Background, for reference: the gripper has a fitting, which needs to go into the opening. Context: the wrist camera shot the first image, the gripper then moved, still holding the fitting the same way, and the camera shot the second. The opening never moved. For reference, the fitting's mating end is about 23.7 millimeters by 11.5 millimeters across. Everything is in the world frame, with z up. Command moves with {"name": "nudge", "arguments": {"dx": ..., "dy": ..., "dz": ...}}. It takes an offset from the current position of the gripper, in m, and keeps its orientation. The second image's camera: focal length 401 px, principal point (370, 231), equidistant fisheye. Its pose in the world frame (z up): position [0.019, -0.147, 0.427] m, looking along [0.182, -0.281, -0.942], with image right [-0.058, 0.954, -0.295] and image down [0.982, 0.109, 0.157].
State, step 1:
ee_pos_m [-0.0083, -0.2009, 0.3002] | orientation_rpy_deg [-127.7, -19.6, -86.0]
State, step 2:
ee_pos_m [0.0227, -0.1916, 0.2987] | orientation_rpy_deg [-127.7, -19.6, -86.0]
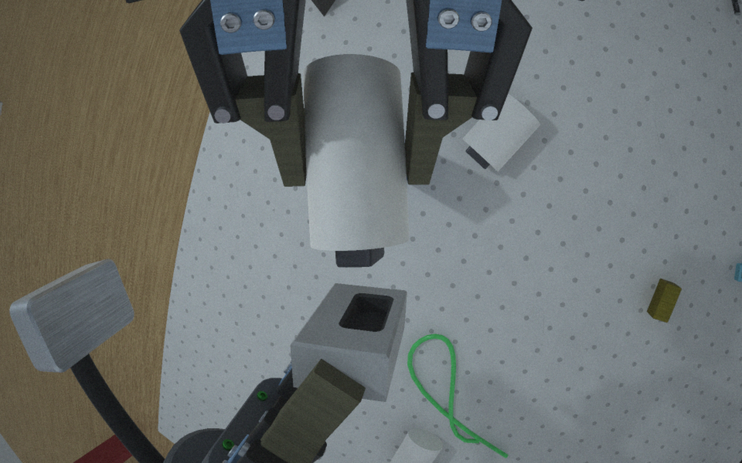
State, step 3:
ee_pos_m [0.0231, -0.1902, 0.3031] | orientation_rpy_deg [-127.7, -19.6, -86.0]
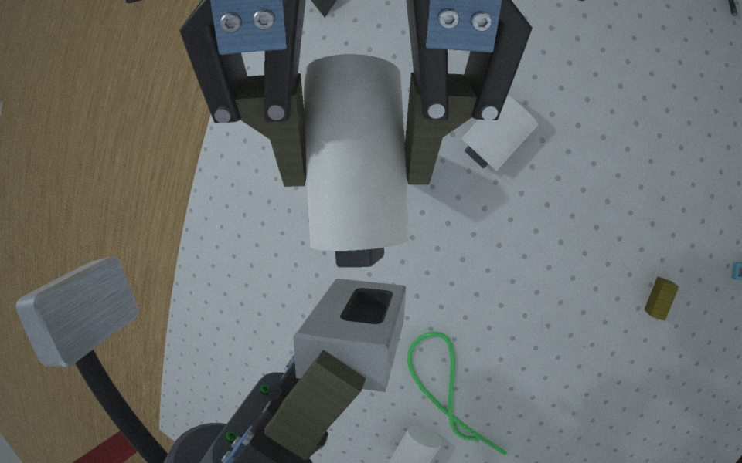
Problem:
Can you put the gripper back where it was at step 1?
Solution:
{"name": "nudge", "arguments": {"dx": -0.0314, "dy": -0.0107, "dz": -0.0029}}

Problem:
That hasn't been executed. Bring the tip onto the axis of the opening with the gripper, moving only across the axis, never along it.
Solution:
{"name": "nudge", "arguments": {"dx": 0.0003, "dy": 0.0035, "dz": 0.0028}}
